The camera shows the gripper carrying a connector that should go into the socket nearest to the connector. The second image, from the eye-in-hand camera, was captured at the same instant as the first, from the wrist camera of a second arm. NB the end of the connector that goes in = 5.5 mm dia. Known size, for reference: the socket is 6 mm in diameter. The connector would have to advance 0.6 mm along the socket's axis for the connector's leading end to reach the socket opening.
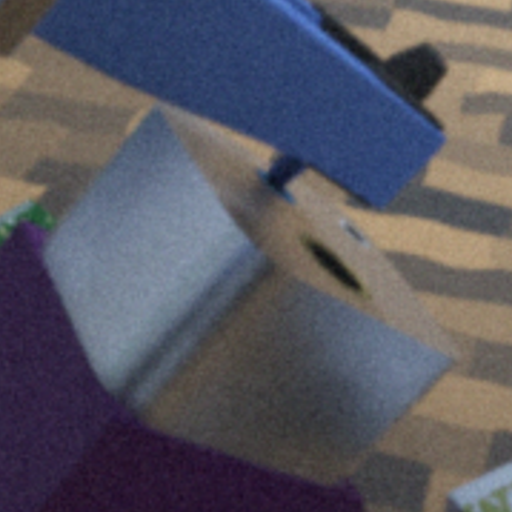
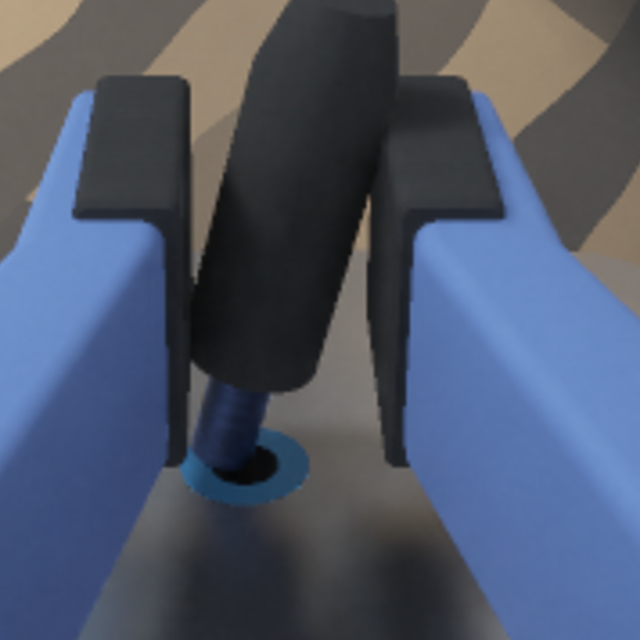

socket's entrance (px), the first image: (276, 186)
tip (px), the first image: (274, 178)
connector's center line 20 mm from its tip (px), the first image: (347, 123)
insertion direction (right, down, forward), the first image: [-0.68, 0.73, 0.11]
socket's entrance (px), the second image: (244, 464)
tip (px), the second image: (219, 457)
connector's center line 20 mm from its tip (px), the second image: (274, 261)
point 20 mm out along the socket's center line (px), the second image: (241, 264)
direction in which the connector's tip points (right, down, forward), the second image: [-0.23, 0.86, 0.46]
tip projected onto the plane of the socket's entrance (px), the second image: (219, 463)
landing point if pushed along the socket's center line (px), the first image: (272, 180)

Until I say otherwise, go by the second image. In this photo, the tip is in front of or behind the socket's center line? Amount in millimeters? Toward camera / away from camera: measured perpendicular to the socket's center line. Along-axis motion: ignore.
0.2 mm behind

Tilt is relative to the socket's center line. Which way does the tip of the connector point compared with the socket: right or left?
Left

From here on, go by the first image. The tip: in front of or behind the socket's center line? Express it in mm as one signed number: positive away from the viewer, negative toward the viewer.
1.7

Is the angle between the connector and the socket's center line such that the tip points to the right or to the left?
left

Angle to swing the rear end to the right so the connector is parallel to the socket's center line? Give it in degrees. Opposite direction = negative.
-10.5
